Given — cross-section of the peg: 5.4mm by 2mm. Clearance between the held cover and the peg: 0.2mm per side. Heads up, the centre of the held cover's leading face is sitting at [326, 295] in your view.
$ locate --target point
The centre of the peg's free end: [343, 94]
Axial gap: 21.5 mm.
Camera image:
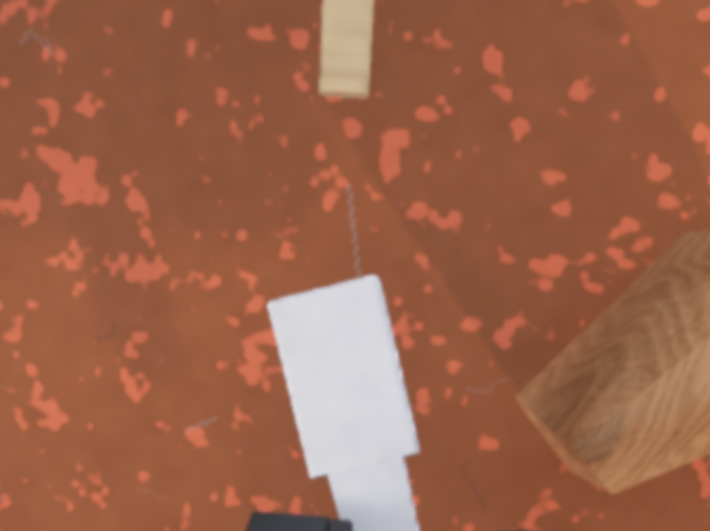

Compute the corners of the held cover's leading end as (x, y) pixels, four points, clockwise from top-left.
[266, 301], [377, 273], [382, 289], [279, 314]
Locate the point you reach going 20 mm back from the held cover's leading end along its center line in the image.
[371, 484]
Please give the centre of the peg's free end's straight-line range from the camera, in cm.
11.3 cm
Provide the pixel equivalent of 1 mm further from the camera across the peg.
2.8
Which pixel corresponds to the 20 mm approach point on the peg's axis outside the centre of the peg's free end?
[334, 288]
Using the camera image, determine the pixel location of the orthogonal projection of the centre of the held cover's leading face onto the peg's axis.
[333, 302]
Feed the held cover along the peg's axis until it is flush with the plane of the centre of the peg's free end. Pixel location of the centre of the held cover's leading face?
[337, 66]
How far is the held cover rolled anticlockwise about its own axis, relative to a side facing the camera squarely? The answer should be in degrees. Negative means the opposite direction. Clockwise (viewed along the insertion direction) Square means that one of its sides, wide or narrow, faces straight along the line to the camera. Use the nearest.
4.2
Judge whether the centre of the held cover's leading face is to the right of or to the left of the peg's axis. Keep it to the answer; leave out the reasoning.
Left
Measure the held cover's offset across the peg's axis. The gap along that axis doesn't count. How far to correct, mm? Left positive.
-0.8 mm
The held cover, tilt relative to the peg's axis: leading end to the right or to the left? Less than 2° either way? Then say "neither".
Left
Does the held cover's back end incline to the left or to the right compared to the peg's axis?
Right
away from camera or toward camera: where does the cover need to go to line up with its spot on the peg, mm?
away from camera, 8.9 mm
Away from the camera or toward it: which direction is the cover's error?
Toward the camera.
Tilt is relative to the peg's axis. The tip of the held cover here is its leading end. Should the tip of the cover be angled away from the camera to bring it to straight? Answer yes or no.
no
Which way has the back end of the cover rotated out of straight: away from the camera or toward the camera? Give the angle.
Toward the camera, 7.3°
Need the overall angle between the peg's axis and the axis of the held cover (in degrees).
18.2°
